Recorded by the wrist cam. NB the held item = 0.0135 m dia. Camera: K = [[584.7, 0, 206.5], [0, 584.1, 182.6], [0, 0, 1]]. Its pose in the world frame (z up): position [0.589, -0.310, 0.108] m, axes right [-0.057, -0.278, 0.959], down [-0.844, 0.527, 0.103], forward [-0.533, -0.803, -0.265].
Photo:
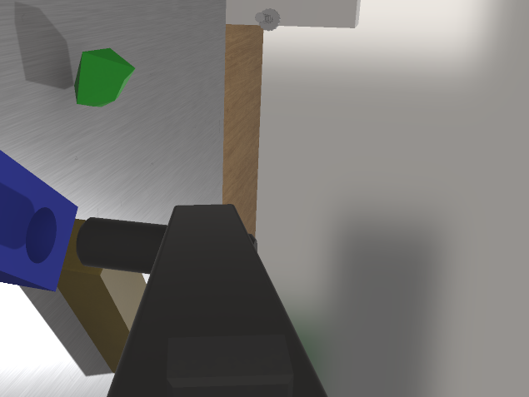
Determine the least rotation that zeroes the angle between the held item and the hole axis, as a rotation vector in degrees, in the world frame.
[-3, 1, 0]
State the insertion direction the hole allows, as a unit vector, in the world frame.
[0.00, 0.00, -1.00]
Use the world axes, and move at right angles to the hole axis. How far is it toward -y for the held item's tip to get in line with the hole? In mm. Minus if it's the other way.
-4.1
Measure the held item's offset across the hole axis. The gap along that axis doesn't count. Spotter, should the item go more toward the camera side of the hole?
Yes
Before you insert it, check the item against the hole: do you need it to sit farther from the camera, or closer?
Closer
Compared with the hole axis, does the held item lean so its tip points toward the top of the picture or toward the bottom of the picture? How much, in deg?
down, 1°
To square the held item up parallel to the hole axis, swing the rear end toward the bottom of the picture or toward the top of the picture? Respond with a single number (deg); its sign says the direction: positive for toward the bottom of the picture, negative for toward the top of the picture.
1
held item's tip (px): [84, 241]
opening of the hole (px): [41, 235]
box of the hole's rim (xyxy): [25, 207, 56, 263]
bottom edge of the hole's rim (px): [36, 263]
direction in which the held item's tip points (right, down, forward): [-0.97, -0.09, 0.22]
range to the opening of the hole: 16.5 cm
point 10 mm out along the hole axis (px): [75, 240]
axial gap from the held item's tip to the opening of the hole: 10.3 mm
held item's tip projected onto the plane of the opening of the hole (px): [51, 236]
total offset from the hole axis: 5.3 mm
